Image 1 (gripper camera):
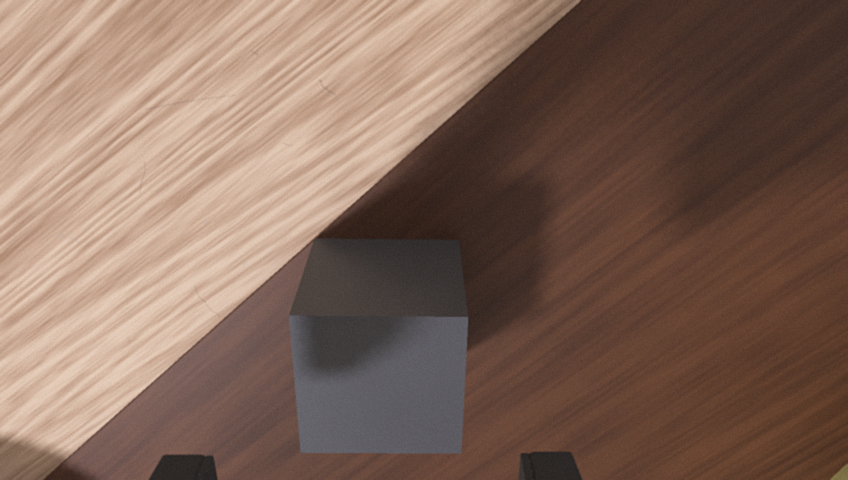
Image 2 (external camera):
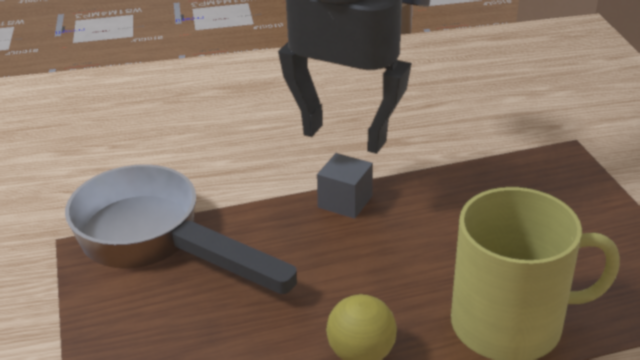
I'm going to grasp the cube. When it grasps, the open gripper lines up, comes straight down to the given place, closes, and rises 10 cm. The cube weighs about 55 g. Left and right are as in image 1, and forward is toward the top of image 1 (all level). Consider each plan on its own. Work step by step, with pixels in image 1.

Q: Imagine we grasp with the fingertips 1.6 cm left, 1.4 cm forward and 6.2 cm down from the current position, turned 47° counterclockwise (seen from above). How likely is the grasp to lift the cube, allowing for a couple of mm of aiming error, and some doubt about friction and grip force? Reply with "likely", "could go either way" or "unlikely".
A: Open fingertips: [260, 339] and [393, 202]
Their height above the table: 1.1 cm
Way in: clear.
The fingers overlap it by 2.9 cm from their tips.
They meet a corner or a slope.
That's too steep for friction to hold.
Answer: unlikely

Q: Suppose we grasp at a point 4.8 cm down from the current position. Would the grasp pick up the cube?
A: Open fingertips: [273, 351] and [491, 349]
Their height above the table: 2.5 cm
Way in: clear.
The fingers overlap it by 1.5 cm from their tips.
Width at the pads: 3.9 cm
Once gripped, the pads press on it head-on.
Weight: about 55 g
Center of mass: [384, 340], 0.1 cm horizontally from the middle of where it's gripped
The pads can hold that.
Answer: Yes

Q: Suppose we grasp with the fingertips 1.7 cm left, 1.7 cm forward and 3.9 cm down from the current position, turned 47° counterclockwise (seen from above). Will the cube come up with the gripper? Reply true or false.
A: Open fingertips: [232, 382] and [383, 230]
Their height above the table: 3.4 cm
Way in: clear.
The fingers overlap it by 0.5 cm from their tips.
They meet a corner or a slope.
That's too steep for friction to hold.
Answer: false

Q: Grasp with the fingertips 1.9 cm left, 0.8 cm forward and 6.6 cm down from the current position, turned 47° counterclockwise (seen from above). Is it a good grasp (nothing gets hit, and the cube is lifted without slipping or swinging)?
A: Open fingertips: [254, 349] and [381, 219]
Their height above the table: 0.6 cm
Way in: clear.
The fingers overlap it by 3.3 cm from their tips.
They meet a corner or a slope.
That's too steep for friction to hold.
Answer: No.

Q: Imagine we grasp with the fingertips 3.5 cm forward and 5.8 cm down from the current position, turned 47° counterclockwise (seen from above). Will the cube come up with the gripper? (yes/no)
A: Open fingertips: [309, 280] and [459, 126]
Their height above the table: 1.5 cm
Way in: a finger hits the cube at [290, 332].
Answer: no

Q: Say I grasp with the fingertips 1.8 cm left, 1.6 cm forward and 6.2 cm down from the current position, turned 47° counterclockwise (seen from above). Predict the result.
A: Open fingertips: [250, 333] and [383, 195]
Their height above the table: 1.1 cm
Way in: clear.
The fingers overlap it by 2.8 cm from their tips.
They meet a corner or a slope.
That's too steep for friction to hold.
Answer: It slips out as the fingers close.

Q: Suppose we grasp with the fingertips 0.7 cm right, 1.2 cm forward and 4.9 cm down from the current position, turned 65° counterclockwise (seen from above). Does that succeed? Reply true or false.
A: Open fingertips: [364, 388] and [457, 212]
Their height above the table: 2.4 cm
Way in: a finger hits the cube at [401, 443].
Answer: false
